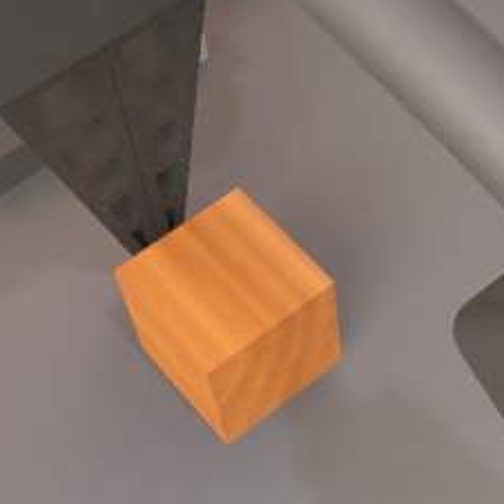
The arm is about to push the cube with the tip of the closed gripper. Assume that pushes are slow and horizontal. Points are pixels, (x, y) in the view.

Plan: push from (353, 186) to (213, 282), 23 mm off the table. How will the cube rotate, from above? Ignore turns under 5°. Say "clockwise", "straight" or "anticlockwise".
anticlockwise

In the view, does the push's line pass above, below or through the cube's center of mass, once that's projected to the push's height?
Above it

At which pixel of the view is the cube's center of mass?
(232, 317)
